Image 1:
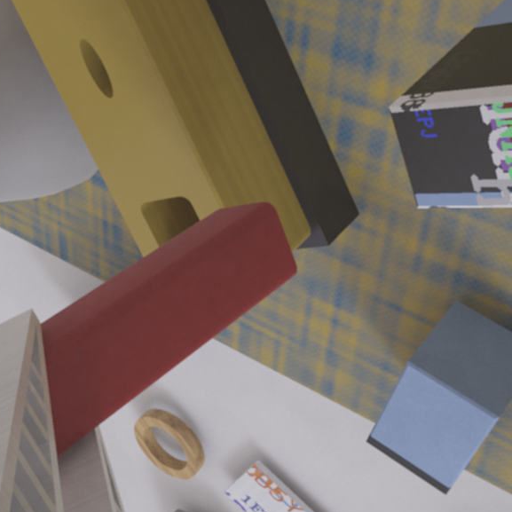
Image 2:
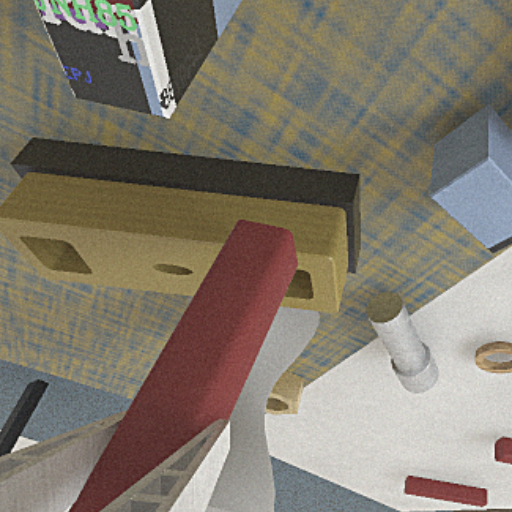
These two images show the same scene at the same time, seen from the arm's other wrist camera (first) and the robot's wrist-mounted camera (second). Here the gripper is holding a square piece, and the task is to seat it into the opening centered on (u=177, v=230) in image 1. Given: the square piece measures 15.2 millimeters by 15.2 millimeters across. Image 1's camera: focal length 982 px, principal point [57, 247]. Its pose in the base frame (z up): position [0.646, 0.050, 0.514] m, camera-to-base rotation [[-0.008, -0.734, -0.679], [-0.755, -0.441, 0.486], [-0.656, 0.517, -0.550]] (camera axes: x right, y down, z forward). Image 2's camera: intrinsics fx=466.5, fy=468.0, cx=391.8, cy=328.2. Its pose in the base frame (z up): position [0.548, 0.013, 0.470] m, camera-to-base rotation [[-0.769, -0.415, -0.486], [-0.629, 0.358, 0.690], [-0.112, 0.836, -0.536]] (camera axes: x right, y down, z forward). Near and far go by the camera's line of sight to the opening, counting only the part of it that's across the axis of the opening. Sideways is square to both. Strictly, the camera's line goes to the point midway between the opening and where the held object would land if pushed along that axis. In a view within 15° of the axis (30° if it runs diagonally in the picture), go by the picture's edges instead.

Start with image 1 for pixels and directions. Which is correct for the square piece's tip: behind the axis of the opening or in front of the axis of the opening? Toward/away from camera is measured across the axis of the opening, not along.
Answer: in front
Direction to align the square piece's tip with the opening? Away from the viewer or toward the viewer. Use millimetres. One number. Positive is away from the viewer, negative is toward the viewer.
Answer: 25
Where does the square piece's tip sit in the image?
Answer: [254, 242]
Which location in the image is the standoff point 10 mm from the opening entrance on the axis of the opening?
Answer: [148, 255]
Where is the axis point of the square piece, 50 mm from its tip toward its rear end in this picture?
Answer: [68, 373]
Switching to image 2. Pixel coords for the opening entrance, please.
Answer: [288, 283]
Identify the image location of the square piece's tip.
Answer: [268, 244]
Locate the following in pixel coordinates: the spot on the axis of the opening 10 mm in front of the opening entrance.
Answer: [281, 308]
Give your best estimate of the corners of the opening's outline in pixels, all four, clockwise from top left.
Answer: [260, 265], [309, 270], [314, 300], [269, 294]
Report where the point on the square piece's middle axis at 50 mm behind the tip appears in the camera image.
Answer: [180, 417]
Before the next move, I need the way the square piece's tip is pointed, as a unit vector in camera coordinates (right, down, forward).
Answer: [0.23, -0.81, 0.53]
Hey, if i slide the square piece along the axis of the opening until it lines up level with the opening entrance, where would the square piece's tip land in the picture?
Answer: [276, 221]
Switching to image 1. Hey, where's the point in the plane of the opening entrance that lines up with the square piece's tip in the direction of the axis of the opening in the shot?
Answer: [279, 219]
